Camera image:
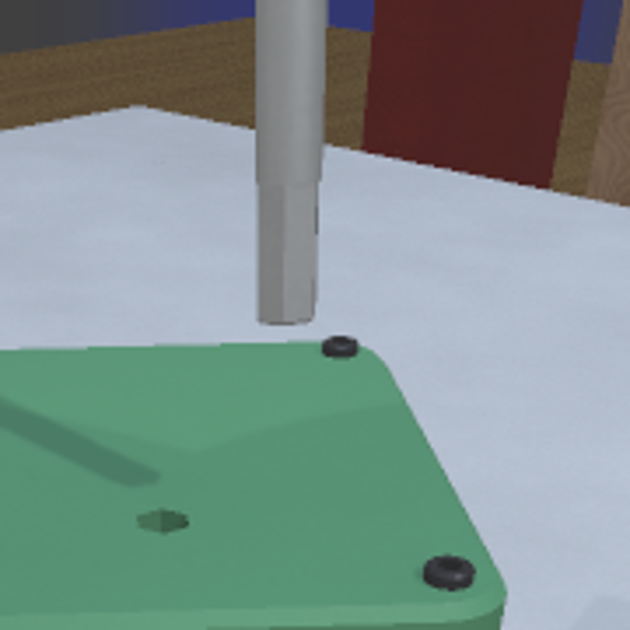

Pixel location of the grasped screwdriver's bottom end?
(286, 320)

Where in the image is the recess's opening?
(162, 521)

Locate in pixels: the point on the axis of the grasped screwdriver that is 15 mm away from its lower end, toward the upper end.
(289, 105)

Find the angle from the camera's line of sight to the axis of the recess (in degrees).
66 degrees

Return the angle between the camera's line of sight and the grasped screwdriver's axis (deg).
80 degrees

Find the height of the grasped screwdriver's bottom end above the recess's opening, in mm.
18.8 mm

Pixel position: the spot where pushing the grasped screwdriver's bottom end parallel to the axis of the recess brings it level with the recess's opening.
(271, 538)

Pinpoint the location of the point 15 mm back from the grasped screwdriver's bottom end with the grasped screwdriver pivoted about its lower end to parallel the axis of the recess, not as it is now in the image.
(300, 108)

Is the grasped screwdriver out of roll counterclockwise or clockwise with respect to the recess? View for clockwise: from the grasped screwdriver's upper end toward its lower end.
Clockwise

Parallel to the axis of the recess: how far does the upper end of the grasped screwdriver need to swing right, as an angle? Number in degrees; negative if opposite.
3

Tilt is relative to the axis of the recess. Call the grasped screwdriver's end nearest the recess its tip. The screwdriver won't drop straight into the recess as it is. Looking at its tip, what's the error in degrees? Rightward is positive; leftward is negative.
+3°

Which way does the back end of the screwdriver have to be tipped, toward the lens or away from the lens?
Toward the lens

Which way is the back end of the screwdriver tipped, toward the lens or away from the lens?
Away from the lens

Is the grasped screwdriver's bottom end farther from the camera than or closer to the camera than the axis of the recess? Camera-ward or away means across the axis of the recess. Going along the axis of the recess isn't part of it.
Closer

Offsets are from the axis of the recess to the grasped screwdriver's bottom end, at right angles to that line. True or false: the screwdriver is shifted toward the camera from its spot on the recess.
True

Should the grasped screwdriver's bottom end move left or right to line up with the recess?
Left
